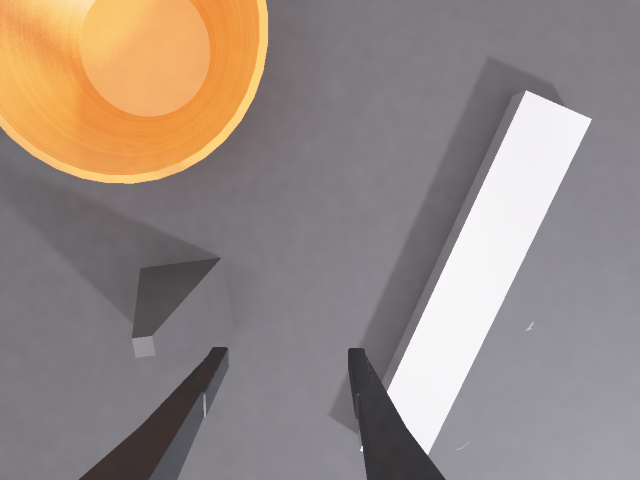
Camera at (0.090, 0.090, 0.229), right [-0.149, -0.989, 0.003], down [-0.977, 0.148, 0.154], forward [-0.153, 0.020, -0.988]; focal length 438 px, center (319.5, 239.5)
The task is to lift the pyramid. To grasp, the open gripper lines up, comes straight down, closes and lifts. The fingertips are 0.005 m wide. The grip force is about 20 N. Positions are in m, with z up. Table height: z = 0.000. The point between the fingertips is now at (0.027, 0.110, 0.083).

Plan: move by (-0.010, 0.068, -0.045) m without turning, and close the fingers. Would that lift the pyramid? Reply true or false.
false
